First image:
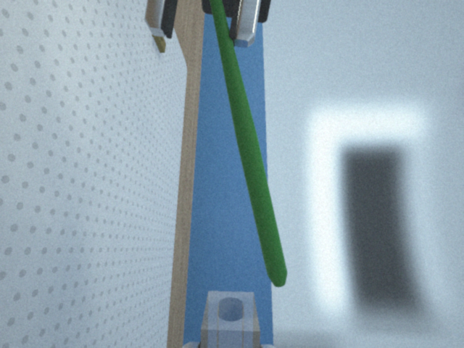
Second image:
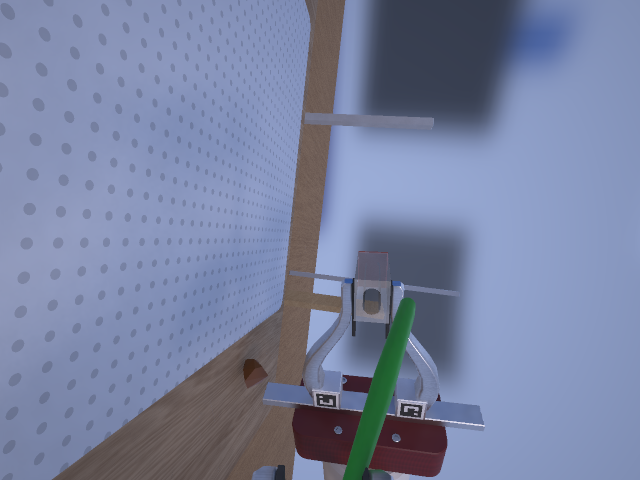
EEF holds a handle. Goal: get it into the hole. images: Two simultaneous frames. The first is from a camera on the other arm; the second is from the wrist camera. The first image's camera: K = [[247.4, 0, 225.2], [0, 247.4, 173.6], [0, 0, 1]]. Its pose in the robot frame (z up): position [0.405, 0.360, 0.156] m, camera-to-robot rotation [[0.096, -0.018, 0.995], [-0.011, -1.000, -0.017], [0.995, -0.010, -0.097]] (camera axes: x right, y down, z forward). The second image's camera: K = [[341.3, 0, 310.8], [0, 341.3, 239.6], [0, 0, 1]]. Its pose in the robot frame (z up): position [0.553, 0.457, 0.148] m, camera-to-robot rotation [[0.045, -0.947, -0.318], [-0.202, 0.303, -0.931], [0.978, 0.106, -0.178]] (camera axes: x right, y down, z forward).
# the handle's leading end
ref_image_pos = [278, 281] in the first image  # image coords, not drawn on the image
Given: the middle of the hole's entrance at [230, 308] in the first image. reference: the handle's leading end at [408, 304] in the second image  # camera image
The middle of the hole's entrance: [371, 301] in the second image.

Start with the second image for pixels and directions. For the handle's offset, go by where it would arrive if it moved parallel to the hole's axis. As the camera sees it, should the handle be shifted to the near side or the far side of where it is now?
the far side
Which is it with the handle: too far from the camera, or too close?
Too close to the camera, 2 mm.
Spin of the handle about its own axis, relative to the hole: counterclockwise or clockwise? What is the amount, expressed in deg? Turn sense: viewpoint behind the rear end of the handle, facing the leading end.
Clockwise, 1°
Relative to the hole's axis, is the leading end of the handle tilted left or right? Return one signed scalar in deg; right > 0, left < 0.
14
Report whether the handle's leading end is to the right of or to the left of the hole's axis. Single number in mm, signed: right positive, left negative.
15
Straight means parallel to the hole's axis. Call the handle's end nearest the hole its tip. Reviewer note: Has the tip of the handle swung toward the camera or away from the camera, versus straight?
The tip has swung 3° toward the camera.
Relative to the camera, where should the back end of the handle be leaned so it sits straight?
Toward the camera
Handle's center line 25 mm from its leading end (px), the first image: [261, 206]
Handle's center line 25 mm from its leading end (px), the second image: [397, 341]
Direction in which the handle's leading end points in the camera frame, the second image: [0.41, -0.36, 0.84]
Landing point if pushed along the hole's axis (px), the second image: [407, 296]
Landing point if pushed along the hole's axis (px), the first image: [278, 303]
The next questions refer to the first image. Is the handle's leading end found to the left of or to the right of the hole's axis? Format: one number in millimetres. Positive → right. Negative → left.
15
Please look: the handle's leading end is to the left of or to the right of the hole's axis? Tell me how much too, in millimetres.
Right, 15 mm
